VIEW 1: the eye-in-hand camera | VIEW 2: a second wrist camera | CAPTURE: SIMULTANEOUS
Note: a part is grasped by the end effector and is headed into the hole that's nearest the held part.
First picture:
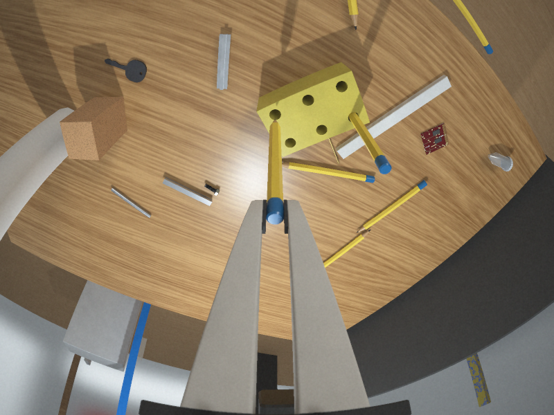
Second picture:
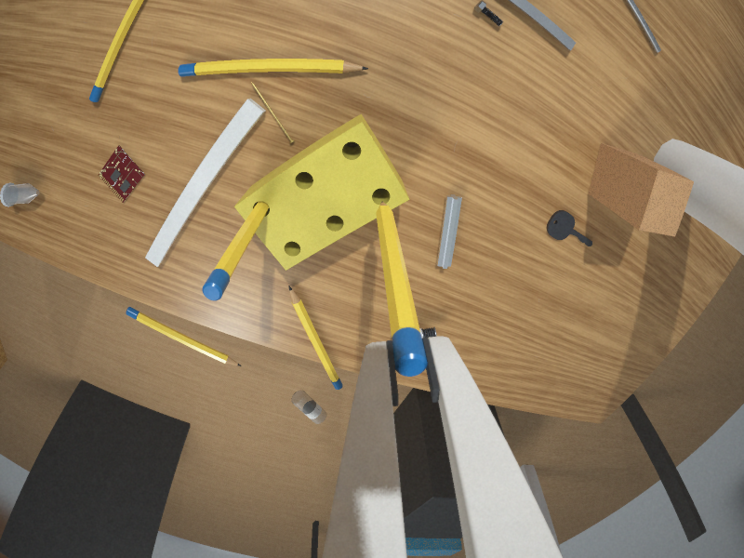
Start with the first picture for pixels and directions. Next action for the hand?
It's lined up and straight, so guide it straight in.
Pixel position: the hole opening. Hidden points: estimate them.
[275, 114]
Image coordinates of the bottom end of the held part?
[275, 119]
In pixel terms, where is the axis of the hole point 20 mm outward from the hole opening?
[275, 122]
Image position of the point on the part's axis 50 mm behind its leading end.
[275, 142]
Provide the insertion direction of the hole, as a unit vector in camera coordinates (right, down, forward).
[0.00, -0.66, 0.75]
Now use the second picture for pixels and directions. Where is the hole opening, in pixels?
[381, 196]
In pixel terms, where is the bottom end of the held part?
[382, 201]
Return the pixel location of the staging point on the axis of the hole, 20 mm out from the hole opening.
[383, 207]
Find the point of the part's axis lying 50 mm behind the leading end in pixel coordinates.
[388, 235]
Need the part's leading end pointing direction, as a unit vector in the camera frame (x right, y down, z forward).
[-0.03, -0.54, 0.84]
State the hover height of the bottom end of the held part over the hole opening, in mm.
12.0 mm
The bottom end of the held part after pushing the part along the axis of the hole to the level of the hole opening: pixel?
[381, 195]
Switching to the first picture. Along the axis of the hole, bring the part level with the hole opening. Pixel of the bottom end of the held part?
[275, 115]
